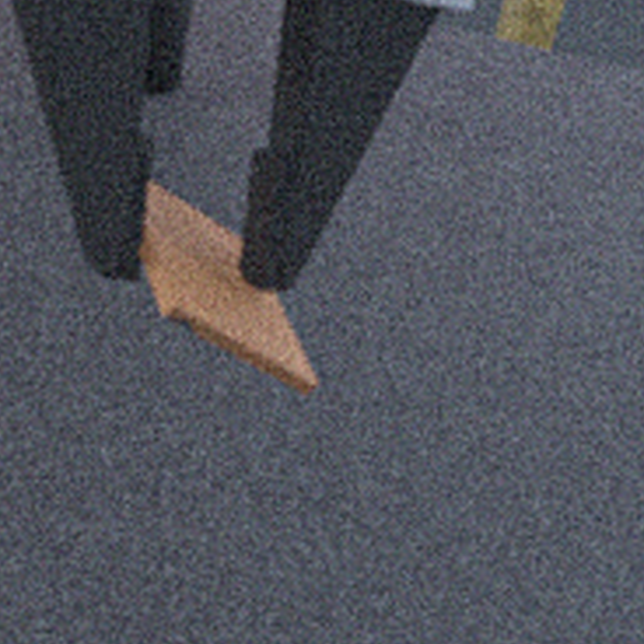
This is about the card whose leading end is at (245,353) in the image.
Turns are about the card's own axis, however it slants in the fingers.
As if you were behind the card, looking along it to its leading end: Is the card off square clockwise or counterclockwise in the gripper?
Counterclockwise
